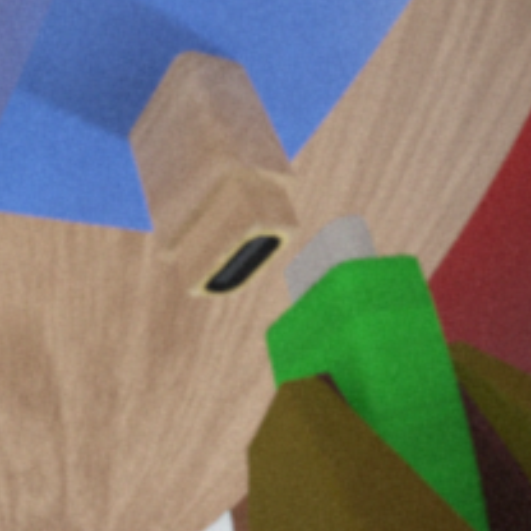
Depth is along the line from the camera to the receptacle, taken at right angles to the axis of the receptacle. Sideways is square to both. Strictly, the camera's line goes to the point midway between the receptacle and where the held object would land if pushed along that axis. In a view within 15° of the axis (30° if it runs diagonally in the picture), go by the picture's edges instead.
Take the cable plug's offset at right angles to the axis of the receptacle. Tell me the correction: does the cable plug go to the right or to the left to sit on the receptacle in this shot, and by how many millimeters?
To the left, 10.0 millimeters

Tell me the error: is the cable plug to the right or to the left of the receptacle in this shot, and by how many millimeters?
To the right, 10.0 millimeters

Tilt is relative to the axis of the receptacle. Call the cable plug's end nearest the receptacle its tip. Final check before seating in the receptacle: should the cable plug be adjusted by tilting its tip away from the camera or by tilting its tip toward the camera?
It should be adjusted by tilting its tip 5° away from the camera.

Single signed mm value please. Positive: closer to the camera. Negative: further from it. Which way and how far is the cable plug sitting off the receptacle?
8.6

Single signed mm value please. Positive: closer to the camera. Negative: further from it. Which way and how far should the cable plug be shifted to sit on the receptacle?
-8.6

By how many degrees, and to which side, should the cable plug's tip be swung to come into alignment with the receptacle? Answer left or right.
4 degrees, left

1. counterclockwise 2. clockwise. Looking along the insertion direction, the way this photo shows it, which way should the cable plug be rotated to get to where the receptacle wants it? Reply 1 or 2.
2
